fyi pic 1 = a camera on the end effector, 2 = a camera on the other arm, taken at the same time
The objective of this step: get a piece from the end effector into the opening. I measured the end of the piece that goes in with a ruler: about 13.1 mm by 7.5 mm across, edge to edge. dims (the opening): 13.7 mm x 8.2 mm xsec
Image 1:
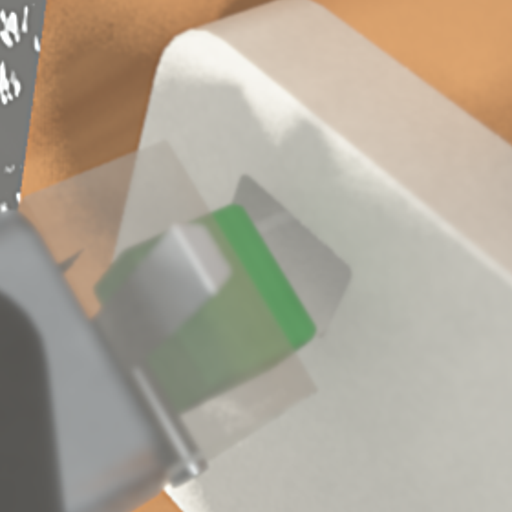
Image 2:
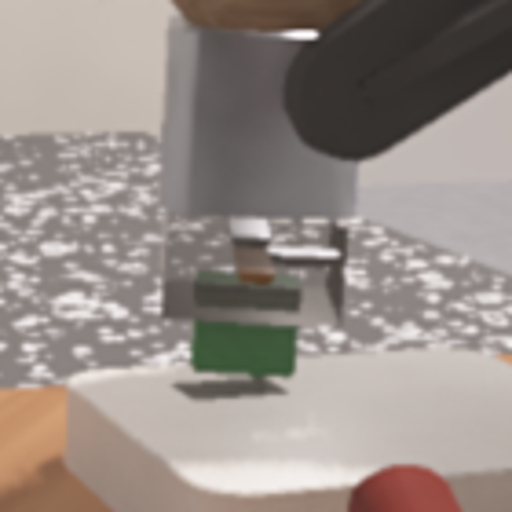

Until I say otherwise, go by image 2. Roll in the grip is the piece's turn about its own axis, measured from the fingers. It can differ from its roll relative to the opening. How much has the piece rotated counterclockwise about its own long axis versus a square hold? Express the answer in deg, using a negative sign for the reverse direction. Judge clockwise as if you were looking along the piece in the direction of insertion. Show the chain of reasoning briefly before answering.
Across its tip, its midline runs from (192, 365) to (290, 370)
Square in the fingers, that would run from (196, 370) to (285, 365)
So it's rolled about 22° clockwise
Final answer: -22

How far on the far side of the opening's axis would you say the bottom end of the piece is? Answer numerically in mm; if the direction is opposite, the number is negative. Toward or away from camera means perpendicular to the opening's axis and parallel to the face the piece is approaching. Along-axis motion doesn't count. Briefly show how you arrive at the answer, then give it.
Image 2: tip at (241, 367), opening at (229, 388)
Image 1: tip at (257, 285), opening at (281, 255)
Let g be the gap along the axis, d the offset away from image 2's camera, and s the offset to the right in image 2
s ≈ 1.4 mm
In image 2 it looks 2.7 mm out along the axis: 0.96 g + 0.27 d = 2.7
In image 1 it looks 2.7 mm out along the axis: 0.77 g - 0.63 d - 0.1 s = 2.7
Solving: g = 3.0 mm, d = -0.8 mm
Final answer: -0.8

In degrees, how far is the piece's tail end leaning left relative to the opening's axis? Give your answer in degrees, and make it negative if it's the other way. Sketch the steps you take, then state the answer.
Tip at (241, 367)
30 mm back along its center line: (258, 133)
If it were straight, that would be at (254, 133)
The difference has a component of 4.1 px right
At about 8.17 px/mm, that's 4.1 / 8.17 = 0.5 mm
Its tail end leans asin(0.5 / 30) = 1° that way, so its tip points left
Final answer: -1

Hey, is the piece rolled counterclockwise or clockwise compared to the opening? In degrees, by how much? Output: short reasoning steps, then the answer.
Across its tip, its midline runs from (192, 365) to (290, 370)
Matched to the opening, that would run from (196, 370) to (285, 365)
So it's rolled about 22° clockwise
Final answer: 22° clockwise

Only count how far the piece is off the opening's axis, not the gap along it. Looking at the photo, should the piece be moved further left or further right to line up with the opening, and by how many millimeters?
Further left, 1.4 mm

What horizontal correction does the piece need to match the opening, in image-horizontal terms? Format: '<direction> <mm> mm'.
left 1.4 mm

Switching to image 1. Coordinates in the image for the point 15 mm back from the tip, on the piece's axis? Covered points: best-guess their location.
(114, 352)

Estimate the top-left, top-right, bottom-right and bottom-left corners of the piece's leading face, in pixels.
(240, 202), (319, 331), (273, 364), (200, 243)

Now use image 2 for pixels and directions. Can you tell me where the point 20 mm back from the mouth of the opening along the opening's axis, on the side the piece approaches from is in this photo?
(238, 235)

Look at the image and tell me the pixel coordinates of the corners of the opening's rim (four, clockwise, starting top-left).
(167, 383), (264, 376), (292, 393), (193, 401)

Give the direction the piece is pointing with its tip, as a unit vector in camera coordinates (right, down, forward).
[-0.04, 0.96, 0.26]

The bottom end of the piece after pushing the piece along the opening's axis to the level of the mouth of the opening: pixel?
(240, 390)

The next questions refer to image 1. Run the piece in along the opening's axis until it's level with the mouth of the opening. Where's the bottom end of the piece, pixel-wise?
(284, 273)
